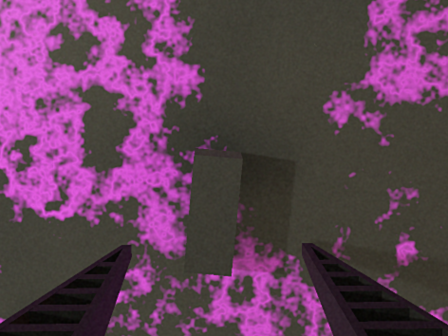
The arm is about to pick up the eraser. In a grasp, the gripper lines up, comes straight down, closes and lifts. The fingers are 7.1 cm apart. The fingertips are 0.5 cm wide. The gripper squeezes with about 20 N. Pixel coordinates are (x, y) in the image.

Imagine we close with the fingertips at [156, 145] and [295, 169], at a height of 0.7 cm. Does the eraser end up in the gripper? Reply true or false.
true
